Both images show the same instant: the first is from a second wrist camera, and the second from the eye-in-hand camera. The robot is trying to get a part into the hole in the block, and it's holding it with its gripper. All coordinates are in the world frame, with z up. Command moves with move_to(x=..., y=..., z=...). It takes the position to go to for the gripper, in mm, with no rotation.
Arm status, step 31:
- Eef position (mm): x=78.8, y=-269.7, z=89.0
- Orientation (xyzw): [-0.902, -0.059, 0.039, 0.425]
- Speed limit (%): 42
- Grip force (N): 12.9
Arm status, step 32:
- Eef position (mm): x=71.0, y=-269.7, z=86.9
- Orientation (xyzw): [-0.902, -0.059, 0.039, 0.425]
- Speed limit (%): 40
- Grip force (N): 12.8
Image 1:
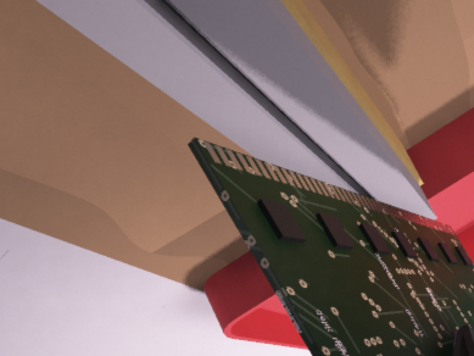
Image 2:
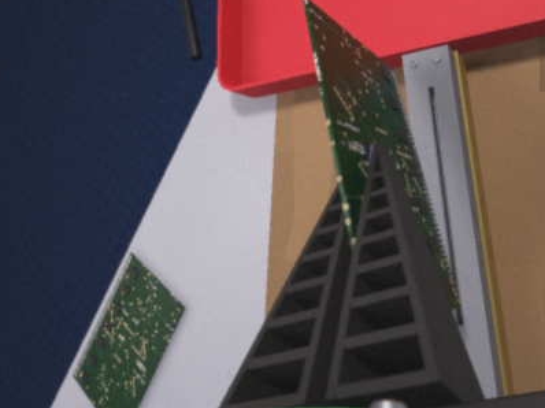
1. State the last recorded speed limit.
40%
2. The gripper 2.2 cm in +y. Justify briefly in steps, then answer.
Now at x=71.0, y=-269.7, z=86.9
Move by x=0.0, y=22.0, z=0.0
x: 71.0 + 0.0 = 71.0
y: -269.7 + 22.0 = -247.7
z: 86.9 + 0.0 = 86.9
Answer: move_to(x=71.0, y=-247.7, z=86.9)
